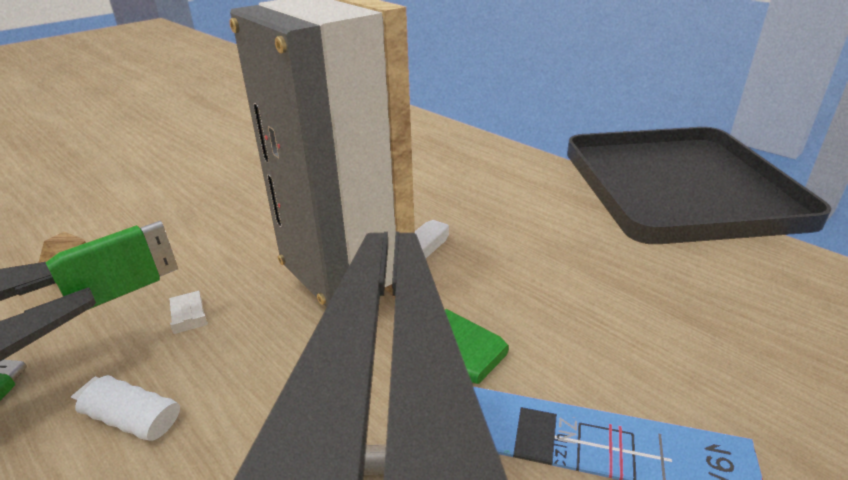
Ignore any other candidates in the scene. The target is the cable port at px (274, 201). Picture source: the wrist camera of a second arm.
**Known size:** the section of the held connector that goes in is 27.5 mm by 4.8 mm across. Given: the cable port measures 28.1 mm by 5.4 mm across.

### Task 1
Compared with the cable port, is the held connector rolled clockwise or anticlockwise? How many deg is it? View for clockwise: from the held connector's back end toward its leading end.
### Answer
0°
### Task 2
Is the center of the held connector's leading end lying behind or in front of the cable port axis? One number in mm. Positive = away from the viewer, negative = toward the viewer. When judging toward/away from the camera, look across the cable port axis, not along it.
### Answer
20
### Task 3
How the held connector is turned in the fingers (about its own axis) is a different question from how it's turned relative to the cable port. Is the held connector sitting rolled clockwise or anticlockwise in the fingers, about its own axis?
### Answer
Anticlockwise
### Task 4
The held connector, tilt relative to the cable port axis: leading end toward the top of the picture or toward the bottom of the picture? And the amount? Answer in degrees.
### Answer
Up, 1°
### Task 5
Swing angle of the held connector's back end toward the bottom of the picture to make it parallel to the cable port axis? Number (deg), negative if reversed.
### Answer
-1
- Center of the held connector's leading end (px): [169, 245]
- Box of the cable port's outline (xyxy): [267, 173, 281, 227]
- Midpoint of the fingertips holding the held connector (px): [86, 280]
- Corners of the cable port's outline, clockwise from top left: [267, 173], [272, 177], [281, 227], [276, 223]
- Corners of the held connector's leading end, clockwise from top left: [159, 219], [162, 223], [179, 270], [176, 266]
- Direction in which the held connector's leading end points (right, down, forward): [0.77, -0.38, 0.51]
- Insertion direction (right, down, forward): [0.78, -0.36, 0.51]
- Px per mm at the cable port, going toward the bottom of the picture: 2.1
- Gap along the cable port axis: 49 mm
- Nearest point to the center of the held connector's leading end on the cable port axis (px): [173, 236]
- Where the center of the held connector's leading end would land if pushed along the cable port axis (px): [265, 211]
